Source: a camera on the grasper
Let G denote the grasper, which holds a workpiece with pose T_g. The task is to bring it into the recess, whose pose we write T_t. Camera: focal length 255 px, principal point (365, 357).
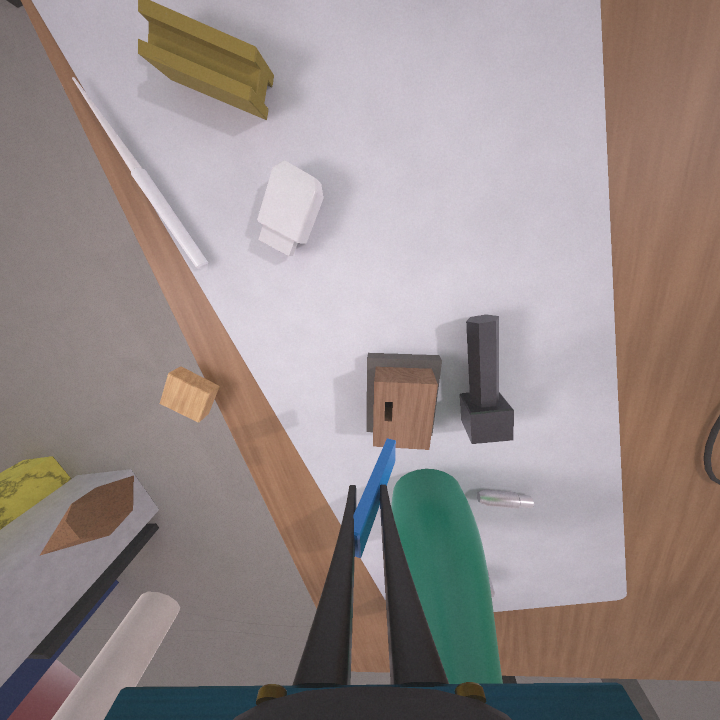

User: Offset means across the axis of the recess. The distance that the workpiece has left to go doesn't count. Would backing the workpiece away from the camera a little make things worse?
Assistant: No
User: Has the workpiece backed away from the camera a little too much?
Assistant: No
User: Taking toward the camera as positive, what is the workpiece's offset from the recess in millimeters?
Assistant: 7 mm
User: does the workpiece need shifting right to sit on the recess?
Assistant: no
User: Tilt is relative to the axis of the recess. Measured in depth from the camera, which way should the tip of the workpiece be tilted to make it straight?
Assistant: Away from the camera
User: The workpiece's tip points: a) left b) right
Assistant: b
